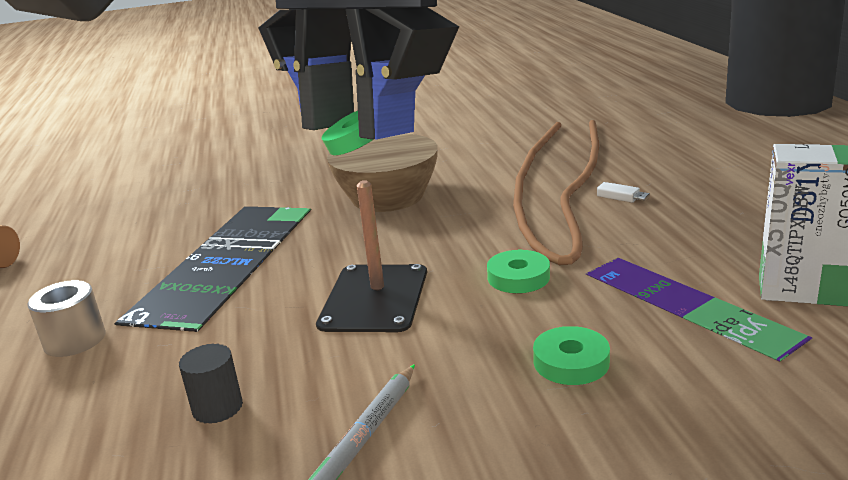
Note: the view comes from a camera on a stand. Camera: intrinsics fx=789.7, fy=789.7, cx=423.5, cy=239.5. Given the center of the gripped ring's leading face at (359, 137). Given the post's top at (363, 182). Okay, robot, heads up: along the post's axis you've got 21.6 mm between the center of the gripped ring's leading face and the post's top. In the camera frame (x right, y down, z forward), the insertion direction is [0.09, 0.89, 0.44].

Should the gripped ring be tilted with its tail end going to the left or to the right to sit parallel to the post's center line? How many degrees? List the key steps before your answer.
Lower end at (359, 137)
10 mm back along its center line: (349, 118)
If it were straight, that would be at (357, 116)
The difference has a component of 7.8 px to the left
At about 2.22 px/mm, that's 7.8 / 2.22 = 3.5 mm
Its tail end leans asin(3.5 / 10) = 20° that way, so its lower end points to the right
Answer: 20° right
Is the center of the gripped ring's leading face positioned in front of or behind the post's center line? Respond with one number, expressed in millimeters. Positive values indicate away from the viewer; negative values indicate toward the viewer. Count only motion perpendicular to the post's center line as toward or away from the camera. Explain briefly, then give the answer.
Lower end at (359, 137), post at (363, 182)
Gap along the axis ≈ 21.6 mm
Pushed straight on, it lands at (365, 181)
Its miss has a component of 0.7 px away from the viewer
Scale that way ≈ 0.78 px/mm
Offset = 0.7 / 0.78 = 0.9 mm
Answer: 0.9
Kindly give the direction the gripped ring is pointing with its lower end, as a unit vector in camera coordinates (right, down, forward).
[0.44, 0.80, 0.40]
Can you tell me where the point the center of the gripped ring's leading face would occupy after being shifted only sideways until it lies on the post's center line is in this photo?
(357, 138)
